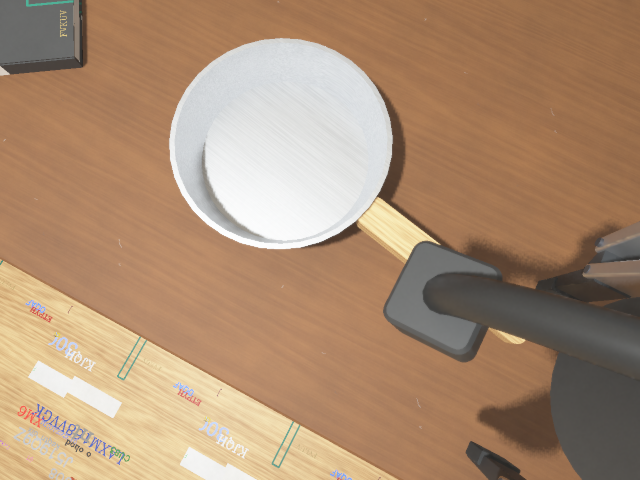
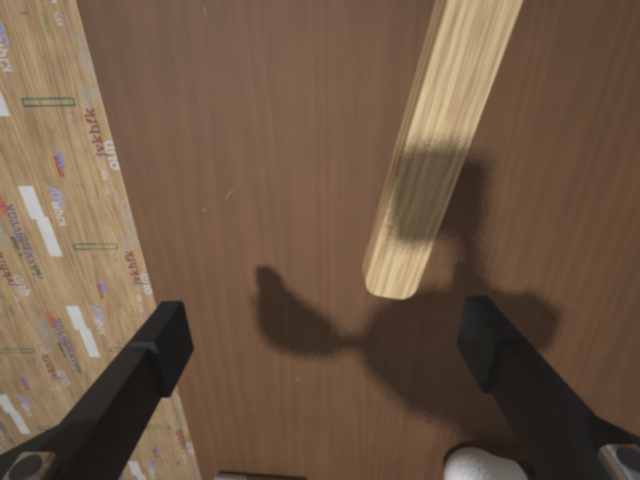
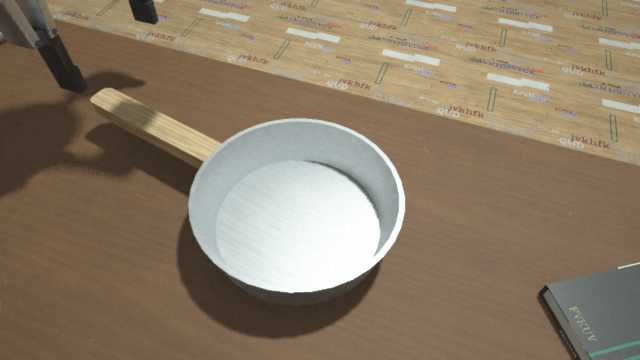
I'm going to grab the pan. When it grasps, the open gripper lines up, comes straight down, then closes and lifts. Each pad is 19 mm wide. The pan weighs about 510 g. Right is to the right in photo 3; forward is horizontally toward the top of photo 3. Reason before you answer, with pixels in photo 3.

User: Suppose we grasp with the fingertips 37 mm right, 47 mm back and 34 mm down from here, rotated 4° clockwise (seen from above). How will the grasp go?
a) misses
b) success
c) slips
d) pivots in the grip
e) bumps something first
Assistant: Open fingertips: (118, 157) and (186, 87)
Their height above the table: 29 mm
Way in: clear.
The fingers overlap it by 8 mm from their tips.
Width at the pads: 25 mm
Once gripped, the pads press on it about 10° from head-on.
Weight: about 510 g
Center of mass: (287, 208), 138 mm horizontally from the middle of where it's gripped
That's more twist than the pads can resist.
Answer: d
